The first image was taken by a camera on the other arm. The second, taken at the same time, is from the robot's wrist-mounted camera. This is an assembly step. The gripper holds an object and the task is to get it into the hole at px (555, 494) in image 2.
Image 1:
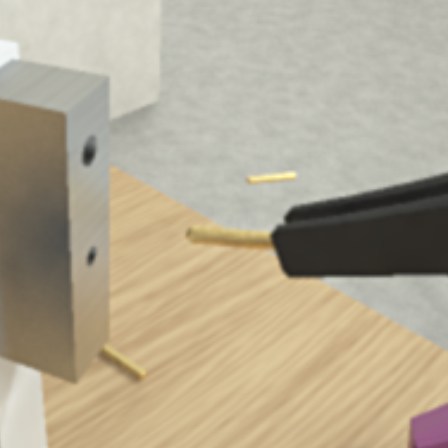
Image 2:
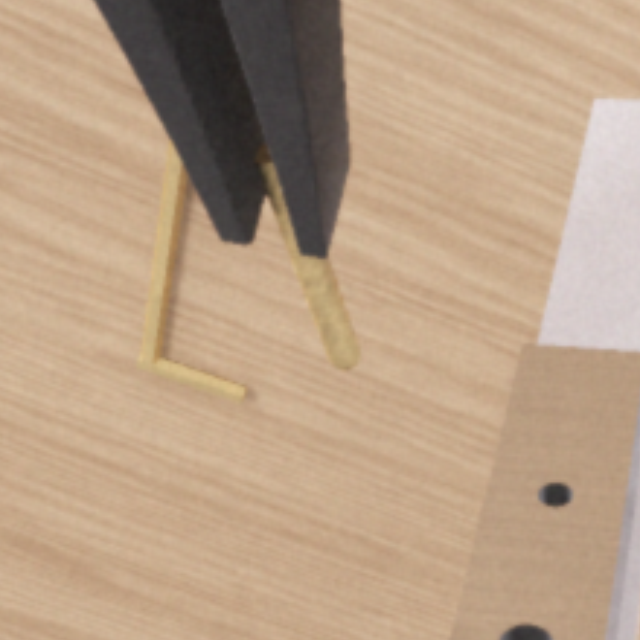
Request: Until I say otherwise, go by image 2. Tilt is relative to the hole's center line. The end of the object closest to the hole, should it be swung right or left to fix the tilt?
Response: It should be swung left.
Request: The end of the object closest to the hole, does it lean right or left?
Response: It leans right.
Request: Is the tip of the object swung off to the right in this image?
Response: Yes.
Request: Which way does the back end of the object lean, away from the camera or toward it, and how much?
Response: Toward the camera, 4 degrees.
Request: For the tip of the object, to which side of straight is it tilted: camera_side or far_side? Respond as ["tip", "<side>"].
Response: ["tip", "far_side"]
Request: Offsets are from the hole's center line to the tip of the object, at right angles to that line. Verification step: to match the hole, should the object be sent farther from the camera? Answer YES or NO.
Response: NO
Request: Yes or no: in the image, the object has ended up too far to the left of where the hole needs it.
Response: Yes
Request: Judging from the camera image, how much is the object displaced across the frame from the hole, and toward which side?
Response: 26 mm toward the left
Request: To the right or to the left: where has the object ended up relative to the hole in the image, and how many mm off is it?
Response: To the left, 26 mm
